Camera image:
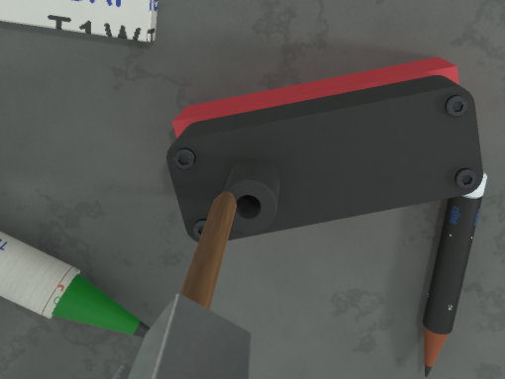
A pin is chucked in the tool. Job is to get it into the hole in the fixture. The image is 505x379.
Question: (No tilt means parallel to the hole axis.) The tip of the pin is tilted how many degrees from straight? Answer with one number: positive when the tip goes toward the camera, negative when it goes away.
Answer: +4.5°

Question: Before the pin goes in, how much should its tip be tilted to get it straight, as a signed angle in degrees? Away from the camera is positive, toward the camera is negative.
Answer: +4.5°

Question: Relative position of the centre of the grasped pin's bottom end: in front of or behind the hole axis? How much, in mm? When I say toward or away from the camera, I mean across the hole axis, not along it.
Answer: in front, 9.8 mm

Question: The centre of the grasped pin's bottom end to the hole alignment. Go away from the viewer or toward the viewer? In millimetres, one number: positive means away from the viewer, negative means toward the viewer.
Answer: +9.8

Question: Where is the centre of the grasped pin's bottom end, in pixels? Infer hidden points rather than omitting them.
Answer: (226, 198)

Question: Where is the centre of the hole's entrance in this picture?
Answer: (247, 207)

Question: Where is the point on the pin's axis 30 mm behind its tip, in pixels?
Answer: (199, 285)

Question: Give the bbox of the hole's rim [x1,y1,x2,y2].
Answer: [235, 195, 260, 219]

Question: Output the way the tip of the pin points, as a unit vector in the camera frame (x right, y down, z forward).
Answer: [-0.03, -0.33, 0.94]

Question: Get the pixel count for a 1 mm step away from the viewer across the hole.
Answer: 3.6

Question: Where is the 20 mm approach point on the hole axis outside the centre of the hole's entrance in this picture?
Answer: (238, 244)

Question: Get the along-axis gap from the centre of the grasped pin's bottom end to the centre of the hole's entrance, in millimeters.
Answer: 20.5 mm

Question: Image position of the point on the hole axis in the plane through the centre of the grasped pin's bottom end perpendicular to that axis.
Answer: (238, 245)

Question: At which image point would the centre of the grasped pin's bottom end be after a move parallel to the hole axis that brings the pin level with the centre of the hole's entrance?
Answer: (238, 166)
